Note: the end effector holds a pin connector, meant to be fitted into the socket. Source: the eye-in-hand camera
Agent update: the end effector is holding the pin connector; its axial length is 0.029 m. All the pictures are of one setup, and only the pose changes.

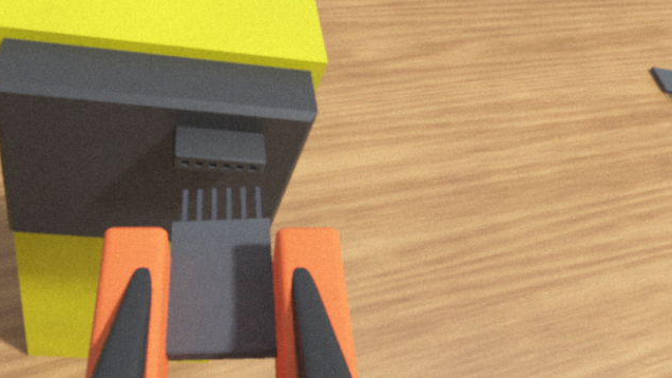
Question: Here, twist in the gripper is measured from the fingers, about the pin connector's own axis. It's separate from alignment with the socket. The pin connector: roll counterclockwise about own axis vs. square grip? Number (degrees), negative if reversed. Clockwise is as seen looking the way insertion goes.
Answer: 4
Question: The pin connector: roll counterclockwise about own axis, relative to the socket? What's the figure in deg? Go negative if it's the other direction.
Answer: 14
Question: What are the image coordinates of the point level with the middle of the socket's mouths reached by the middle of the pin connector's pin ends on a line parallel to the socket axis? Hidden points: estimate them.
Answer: [220, 159]

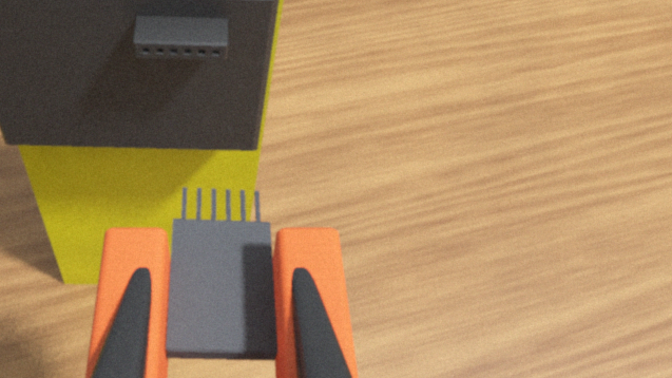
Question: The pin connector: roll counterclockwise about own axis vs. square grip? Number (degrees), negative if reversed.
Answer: -4
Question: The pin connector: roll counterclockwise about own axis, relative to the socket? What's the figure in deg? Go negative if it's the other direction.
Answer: -2
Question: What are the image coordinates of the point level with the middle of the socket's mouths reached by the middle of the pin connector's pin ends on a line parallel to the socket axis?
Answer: [220, 100]

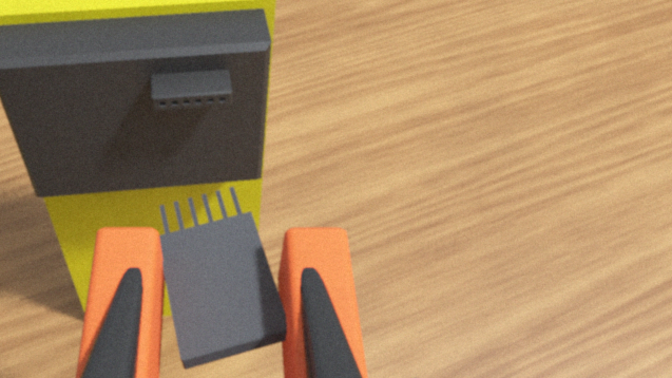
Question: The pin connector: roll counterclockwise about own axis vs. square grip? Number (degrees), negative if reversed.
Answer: 6
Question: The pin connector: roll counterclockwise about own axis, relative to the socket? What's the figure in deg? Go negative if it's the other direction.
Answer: 5
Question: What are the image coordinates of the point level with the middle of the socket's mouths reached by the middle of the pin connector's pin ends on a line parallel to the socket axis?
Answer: [187, 87]

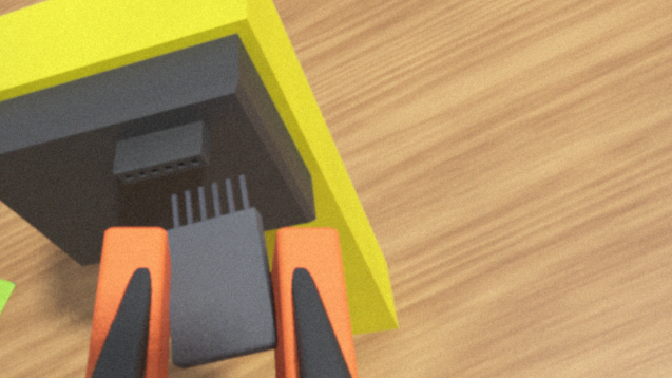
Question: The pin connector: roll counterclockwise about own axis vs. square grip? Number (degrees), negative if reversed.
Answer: 20
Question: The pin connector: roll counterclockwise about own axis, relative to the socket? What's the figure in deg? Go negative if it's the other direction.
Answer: -1
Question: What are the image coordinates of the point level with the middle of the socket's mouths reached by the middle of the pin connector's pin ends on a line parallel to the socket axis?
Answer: [208, 175]

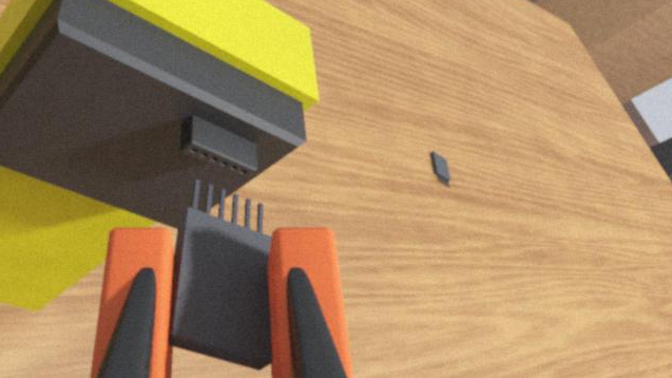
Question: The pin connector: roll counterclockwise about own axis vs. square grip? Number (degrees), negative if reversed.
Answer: -28
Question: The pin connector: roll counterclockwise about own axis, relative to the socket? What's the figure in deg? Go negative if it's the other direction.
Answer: 9
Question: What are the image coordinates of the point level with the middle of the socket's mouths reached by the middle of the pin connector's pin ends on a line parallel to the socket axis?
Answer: [228, 125]

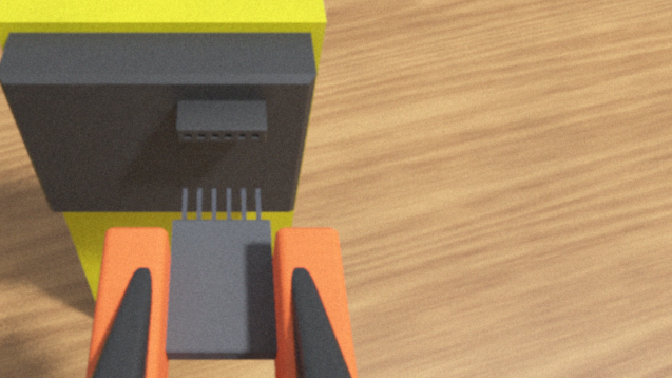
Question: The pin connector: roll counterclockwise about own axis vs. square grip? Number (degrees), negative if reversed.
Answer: 0
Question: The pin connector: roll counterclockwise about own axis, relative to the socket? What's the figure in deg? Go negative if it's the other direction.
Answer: 0
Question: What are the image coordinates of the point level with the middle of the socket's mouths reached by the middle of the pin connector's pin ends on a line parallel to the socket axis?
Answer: [221, 136]

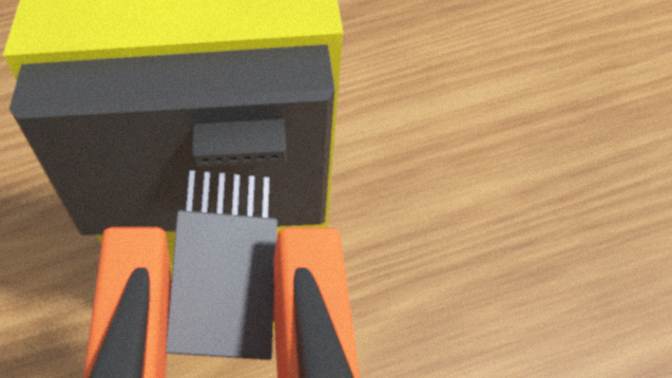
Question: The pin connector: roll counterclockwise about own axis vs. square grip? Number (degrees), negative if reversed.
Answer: -7
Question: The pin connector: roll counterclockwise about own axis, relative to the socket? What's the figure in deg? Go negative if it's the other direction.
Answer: -13
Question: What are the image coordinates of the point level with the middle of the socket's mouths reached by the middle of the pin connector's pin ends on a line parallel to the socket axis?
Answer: [228, 143]
